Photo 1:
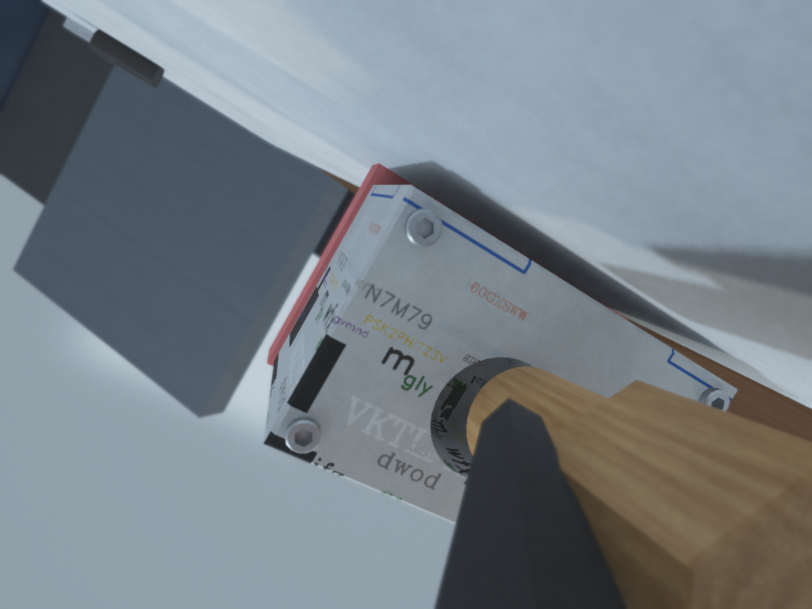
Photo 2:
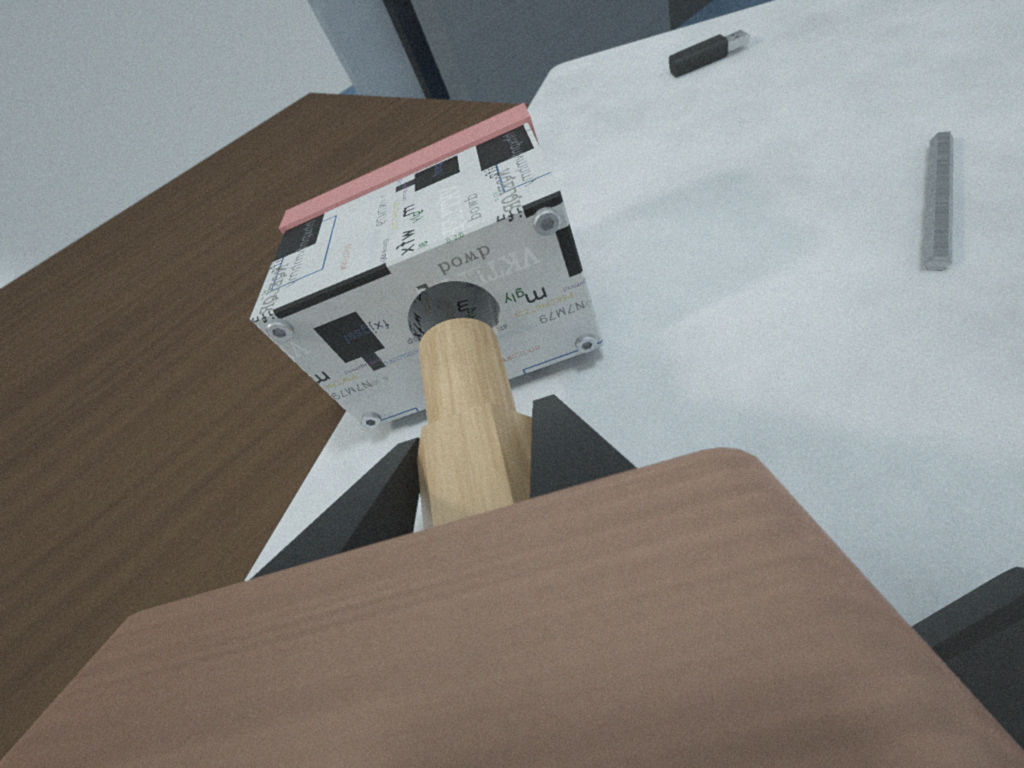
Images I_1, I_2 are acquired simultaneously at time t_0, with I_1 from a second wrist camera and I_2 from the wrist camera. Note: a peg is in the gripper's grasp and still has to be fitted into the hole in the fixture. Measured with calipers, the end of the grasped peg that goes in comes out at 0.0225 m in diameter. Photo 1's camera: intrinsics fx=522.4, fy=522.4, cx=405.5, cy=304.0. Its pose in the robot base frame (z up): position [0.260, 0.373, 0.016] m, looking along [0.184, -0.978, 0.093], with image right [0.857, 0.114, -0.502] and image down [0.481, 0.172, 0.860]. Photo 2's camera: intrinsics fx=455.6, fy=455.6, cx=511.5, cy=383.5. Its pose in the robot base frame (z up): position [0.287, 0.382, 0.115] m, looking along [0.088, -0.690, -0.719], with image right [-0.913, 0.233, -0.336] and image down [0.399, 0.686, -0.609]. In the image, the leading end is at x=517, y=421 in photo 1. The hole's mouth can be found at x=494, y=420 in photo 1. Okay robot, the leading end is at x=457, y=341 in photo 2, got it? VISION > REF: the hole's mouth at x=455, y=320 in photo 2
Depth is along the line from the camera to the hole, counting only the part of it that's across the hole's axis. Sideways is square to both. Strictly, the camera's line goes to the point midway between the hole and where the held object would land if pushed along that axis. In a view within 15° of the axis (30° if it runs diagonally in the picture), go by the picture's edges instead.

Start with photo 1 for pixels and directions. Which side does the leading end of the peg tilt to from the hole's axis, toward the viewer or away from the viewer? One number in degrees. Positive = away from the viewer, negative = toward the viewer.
4
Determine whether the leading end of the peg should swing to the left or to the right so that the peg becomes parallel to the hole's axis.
right
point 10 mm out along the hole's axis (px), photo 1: x=513, y=443
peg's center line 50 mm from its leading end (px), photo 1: x=732, y=574
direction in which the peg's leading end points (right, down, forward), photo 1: [-0.23, -0.09, 0.97]
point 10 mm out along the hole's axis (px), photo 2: x=457, y=343
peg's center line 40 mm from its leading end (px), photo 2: x=482, y=465
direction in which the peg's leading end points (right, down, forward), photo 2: [-0.21, -0.78, 0.59]
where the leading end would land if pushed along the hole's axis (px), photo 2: x=456, y=329
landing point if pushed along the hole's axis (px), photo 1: x=506, y=409
